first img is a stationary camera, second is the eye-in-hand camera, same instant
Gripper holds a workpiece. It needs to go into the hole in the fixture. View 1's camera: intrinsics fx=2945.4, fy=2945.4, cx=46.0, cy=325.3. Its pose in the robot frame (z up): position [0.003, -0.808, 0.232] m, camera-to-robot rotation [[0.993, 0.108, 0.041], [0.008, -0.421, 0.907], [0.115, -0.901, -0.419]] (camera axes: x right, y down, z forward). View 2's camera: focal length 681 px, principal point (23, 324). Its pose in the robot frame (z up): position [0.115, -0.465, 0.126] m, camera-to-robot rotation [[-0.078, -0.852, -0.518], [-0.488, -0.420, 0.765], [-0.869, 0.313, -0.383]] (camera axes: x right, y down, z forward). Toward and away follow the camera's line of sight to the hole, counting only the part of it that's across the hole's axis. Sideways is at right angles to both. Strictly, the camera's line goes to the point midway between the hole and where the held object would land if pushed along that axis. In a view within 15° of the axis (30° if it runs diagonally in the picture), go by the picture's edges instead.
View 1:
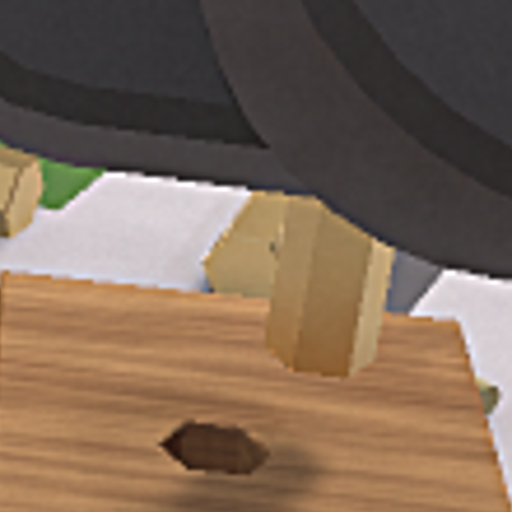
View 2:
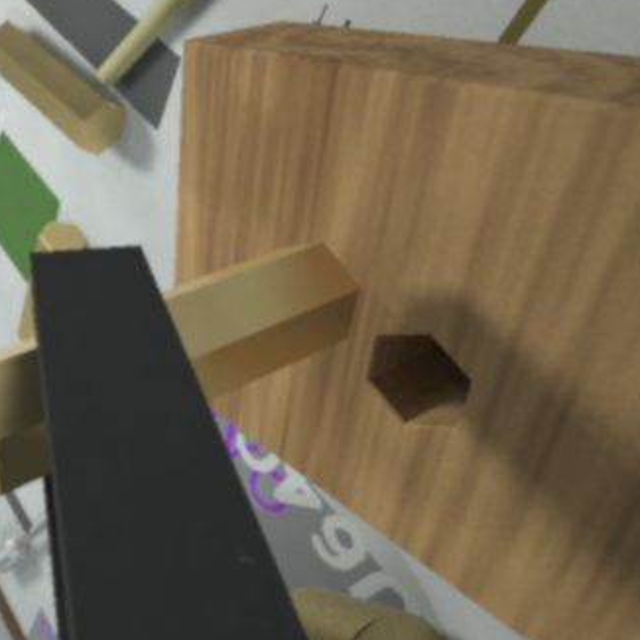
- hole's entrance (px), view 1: (215, 448)
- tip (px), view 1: (318, 356)
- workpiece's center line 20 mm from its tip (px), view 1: (339, 235)
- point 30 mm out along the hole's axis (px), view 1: (244, 264)
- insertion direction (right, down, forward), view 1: [-0.12, 0.90, 0.42]
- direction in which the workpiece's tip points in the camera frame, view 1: [-0.12, 0.90, 0.41]
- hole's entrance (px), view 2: (415, 381)
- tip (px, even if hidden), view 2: (315, 291)
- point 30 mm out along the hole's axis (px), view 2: (274, 456)
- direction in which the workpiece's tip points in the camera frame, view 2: [0.87, -0.31, 0.38]
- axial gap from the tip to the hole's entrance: 11.4 mm
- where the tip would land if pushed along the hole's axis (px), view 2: (366, 270)
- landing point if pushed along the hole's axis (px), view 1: (306, 423)

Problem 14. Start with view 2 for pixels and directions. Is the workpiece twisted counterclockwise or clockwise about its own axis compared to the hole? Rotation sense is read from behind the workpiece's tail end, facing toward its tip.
clockwise

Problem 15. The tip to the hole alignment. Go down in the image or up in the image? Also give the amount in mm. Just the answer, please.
down, 18.4 mm
